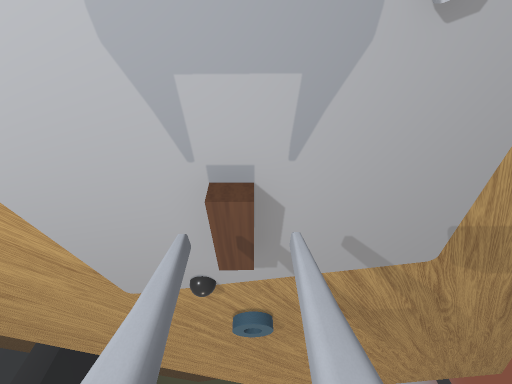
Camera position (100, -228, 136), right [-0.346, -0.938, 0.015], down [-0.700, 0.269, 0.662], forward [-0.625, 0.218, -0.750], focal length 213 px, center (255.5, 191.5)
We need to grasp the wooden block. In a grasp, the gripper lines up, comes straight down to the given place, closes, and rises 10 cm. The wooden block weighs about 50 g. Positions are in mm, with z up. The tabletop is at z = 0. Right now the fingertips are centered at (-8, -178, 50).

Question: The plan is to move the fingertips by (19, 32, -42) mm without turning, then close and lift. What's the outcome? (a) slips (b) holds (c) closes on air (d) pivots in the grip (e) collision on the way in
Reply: e

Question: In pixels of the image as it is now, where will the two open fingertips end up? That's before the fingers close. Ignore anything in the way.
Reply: (152, 191) and (237, 190)

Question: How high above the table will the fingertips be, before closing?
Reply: 7 mm

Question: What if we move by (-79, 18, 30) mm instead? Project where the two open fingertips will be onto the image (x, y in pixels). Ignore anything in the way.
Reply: (214, 329) and (297, 327)

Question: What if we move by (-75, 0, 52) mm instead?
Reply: (230, 360) and (326, 358)
